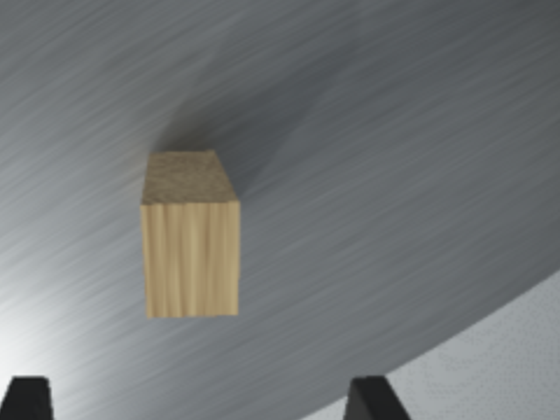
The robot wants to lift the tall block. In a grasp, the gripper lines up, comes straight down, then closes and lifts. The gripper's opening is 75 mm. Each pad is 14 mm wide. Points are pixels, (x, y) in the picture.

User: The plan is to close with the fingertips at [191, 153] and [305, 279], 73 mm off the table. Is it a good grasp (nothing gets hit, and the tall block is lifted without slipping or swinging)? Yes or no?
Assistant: No
